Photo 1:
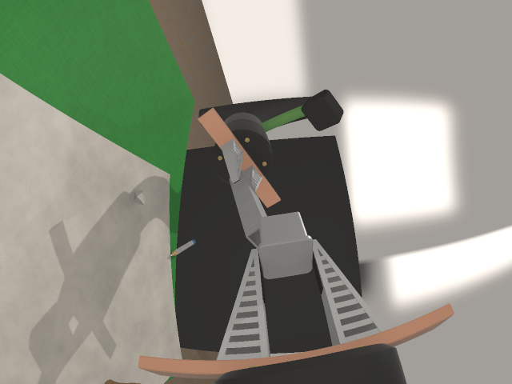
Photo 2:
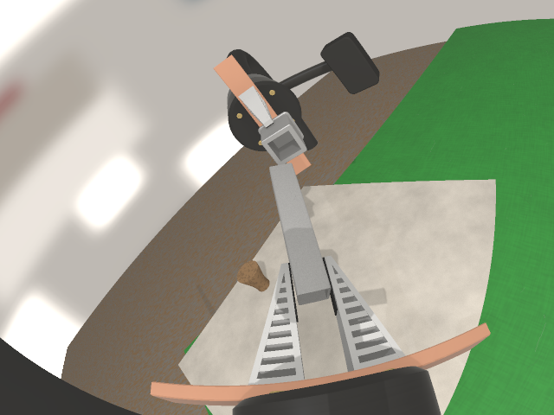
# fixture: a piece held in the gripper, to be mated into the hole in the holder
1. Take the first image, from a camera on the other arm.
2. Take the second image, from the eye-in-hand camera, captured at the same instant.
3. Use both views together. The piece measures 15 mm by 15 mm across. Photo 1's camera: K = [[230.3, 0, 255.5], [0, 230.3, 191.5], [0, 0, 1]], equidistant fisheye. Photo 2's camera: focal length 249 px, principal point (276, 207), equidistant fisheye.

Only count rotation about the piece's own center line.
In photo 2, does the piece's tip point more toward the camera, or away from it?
Away
